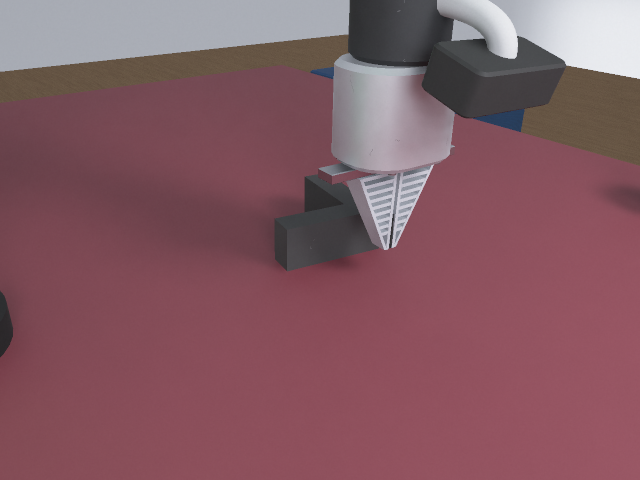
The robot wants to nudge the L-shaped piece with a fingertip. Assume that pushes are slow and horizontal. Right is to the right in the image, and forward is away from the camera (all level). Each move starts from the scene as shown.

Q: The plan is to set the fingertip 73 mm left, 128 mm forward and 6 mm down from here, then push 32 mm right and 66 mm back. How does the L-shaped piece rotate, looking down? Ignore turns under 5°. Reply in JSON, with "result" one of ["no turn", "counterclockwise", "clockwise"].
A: {"result": "no turn"}

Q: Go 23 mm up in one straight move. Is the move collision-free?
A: Yes.
